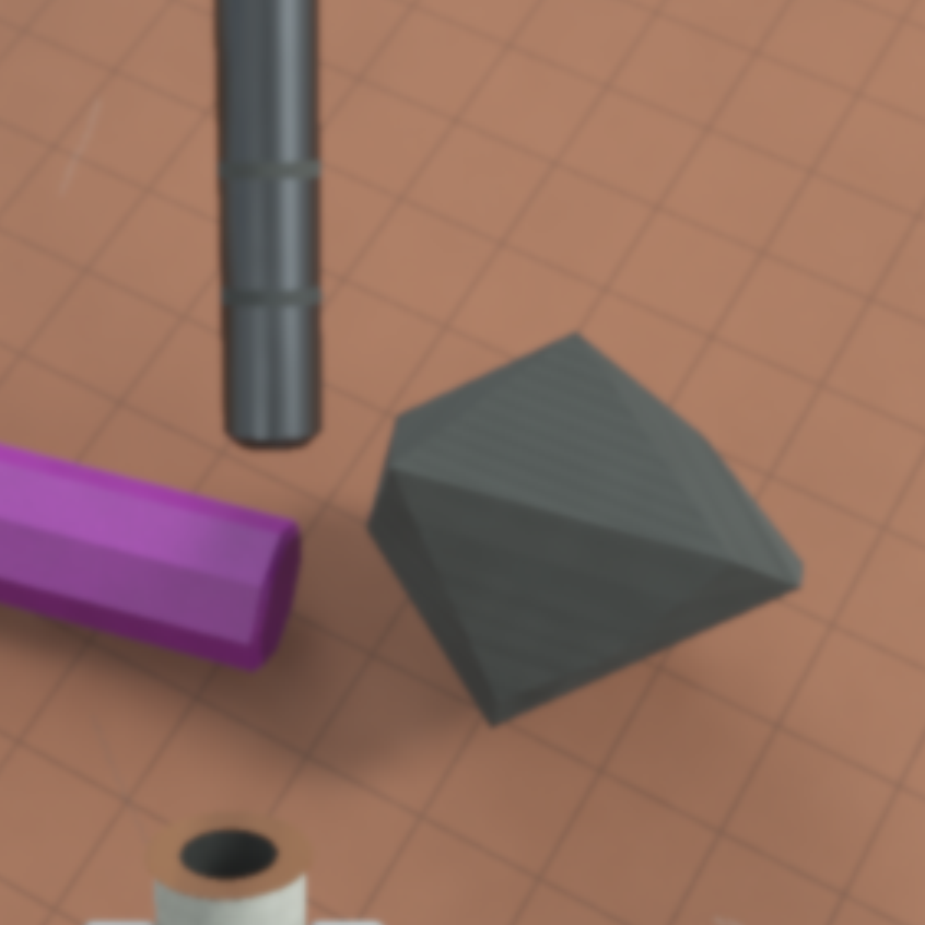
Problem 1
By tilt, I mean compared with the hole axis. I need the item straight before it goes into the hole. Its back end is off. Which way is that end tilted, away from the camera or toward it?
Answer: Away from the camera.

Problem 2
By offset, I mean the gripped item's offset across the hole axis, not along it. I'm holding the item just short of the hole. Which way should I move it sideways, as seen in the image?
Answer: Left.

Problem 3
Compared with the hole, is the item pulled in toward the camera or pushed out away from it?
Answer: Pushed out

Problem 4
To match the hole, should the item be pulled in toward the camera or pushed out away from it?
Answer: Pulled in

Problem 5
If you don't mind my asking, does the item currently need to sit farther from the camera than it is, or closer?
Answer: closer
